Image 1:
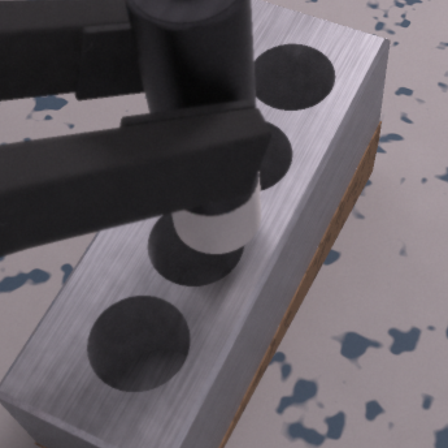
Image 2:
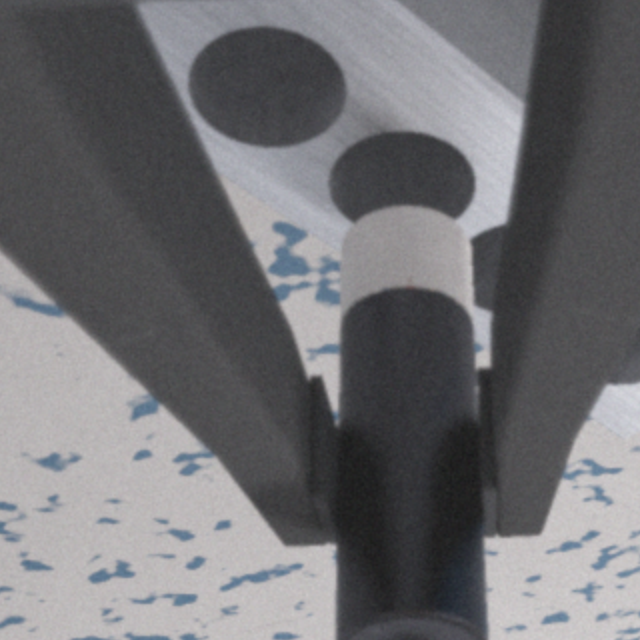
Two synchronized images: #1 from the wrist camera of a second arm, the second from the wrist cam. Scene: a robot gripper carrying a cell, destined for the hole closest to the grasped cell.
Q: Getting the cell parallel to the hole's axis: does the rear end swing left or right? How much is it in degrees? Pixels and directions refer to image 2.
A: 0 deg
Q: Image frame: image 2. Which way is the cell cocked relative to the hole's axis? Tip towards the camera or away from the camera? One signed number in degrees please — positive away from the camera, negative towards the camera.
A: -1
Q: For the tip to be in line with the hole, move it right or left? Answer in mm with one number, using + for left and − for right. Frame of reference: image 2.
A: +0.3
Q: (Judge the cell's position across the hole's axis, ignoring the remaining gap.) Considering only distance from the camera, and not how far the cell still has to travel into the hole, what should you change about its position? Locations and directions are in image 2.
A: Move it closer to the camera
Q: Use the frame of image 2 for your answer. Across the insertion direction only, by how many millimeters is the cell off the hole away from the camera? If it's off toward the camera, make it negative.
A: +4.4 mm
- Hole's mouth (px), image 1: x=195, y=242
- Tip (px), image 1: x=217, y=216
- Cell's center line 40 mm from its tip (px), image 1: x=194, y=43
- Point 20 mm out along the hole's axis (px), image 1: x=181, y=175
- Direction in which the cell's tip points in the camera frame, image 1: [0.04, 0.52, 0.86]
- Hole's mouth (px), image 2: x=402, y=185
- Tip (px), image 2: x=405, y=248
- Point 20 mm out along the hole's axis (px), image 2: x=404, y=324
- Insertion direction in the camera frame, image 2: [-0.03, -0.80, 0.60]
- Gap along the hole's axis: 5.3 mm
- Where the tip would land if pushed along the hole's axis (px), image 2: x=405, y=213
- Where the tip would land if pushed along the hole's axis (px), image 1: x=220, y=233
